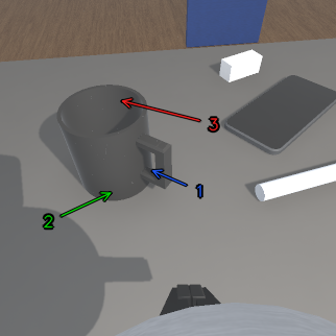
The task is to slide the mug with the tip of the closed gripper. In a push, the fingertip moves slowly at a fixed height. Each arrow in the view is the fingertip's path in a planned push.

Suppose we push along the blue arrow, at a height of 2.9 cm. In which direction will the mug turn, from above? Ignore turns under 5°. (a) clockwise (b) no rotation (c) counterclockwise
b
